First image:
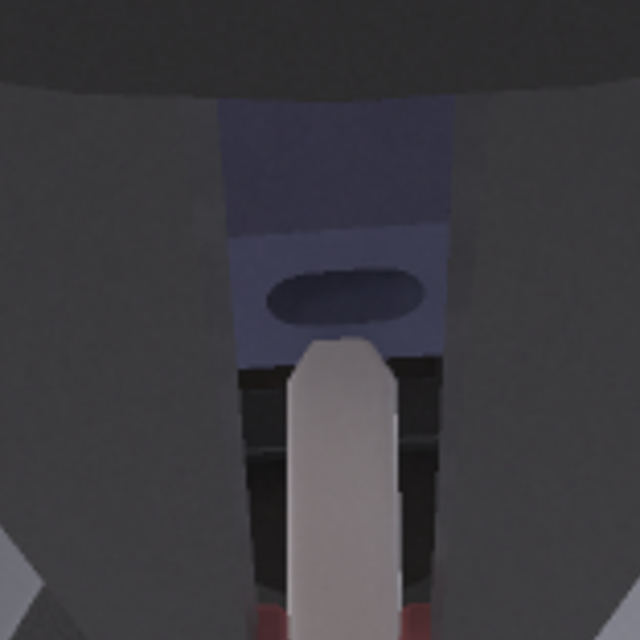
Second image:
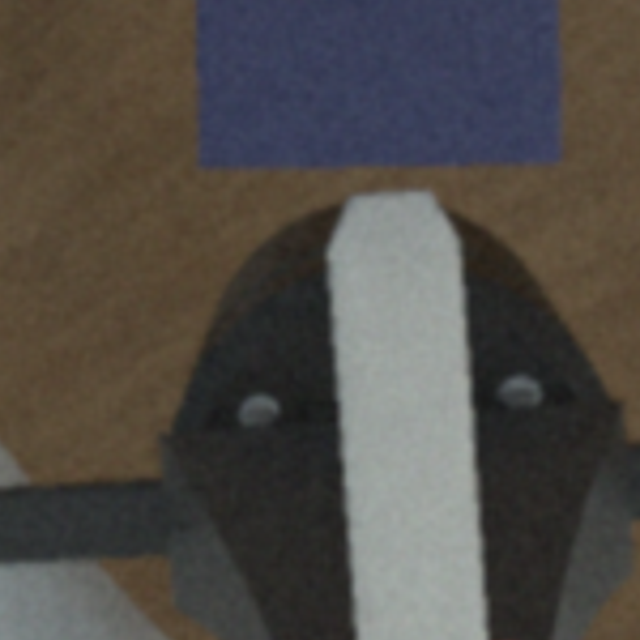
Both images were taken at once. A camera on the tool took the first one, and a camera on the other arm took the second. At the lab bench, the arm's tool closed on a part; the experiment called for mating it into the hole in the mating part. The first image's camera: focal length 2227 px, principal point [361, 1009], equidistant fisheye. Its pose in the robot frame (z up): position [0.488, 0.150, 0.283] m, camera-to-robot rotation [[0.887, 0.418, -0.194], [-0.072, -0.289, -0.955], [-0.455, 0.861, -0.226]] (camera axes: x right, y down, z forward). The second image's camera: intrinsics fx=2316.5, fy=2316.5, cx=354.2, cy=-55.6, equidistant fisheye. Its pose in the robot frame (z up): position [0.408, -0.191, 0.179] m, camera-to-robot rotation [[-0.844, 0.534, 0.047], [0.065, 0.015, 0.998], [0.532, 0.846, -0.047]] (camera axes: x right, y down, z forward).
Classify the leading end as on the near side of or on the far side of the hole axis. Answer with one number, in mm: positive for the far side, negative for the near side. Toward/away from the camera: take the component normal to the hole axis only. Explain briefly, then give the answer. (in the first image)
The first image: leading end at [341, 347], hole at [345, 297]
The second image: leading end at [389, 192], hole at [380, 157]
Let g be the gap along the axis, d the offset away from the first image's camera, and s the offset to the right in the first image
s ≈ -0.8 mm
In the first image it looks 4.5 mm out along the axis: 0.82 g + 0.57 d = 4.5
In the second image it looks 2.6 mm out along the axis: 1.0 g + 0.07 d = 2.6
Solving: g = 2.3 mm, d = 4.6 mm
Answer: +4.6
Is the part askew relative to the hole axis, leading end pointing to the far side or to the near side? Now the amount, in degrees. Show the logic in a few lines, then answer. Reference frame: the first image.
If it were straight, the part would be seen about 56° from end-on
It's seen about 56° from end-on
Its back end leans 56 - 56 = 0°
Answer: 0 deg
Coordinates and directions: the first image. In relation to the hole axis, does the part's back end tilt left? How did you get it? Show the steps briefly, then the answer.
Leading end at [341, 347]
20 mm back along its center line: [343, 537]
If it were straight, that would be at [356, 538]
The difference has a component of 13.0 px left
At about 11.59 px/mm, that's 13.0 / 11.59 = 1.1 mm
Its back end leans asin(1.1 / 20) = 3° that way, so its leading end points right
Answer: Yes
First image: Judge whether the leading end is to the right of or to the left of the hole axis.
Left
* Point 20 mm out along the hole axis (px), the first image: [361, 489]
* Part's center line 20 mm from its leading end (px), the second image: [408, 454]
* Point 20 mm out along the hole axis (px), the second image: [384, 415]
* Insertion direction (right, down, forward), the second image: [-0.02, -1.00, 0.03]
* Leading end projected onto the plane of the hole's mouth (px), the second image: [389, 161]
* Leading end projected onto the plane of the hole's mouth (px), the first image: [339, 325]
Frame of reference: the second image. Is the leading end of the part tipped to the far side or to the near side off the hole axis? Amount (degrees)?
Near side, 1 deg
